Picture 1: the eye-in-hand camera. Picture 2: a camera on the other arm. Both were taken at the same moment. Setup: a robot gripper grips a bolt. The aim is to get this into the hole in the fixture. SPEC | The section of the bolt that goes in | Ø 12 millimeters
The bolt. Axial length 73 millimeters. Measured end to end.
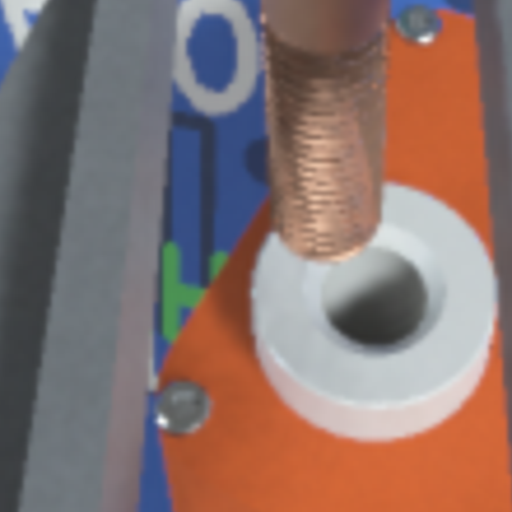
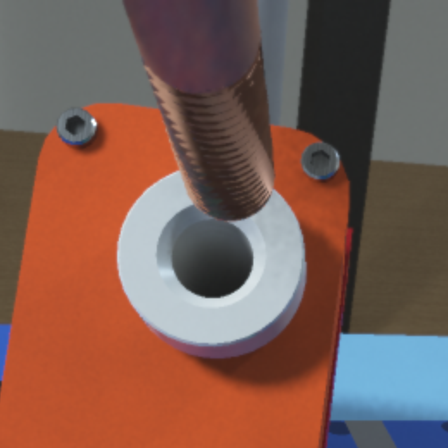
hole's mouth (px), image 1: [374, 287]
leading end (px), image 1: [325, 215]
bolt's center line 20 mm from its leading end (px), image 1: [325, 106]
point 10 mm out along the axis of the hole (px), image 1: [376, 244]
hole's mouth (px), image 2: [211, 254]
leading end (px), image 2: [230, 179]
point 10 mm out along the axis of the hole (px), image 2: [203, 232]
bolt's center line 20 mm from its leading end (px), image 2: [215, 112]
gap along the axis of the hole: 19.6 mm
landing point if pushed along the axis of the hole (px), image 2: [242, 230]
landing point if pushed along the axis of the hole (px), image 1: [325, 303]

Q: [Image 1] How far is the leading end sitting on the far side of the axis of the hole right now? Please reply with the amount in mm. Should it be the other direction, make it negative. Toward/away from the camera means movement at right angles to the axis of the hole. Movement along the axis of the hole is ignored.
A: -2.2

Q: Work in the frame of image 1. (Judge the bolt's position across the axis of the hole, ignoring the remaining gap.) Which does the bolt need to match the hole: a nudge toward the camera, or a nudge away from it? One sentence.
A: It needs a nudge away from the camera.

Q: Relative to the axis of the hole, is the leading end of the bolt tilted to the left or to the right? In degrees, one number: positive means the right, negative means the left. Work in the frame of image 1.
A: 0

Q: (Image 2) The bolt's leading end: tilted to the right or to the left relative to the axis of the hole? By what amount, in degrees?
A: 0 degrees

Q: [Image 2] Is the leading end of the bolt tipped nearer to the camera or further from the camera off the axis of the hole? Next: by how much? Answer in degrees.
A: 1 degree further
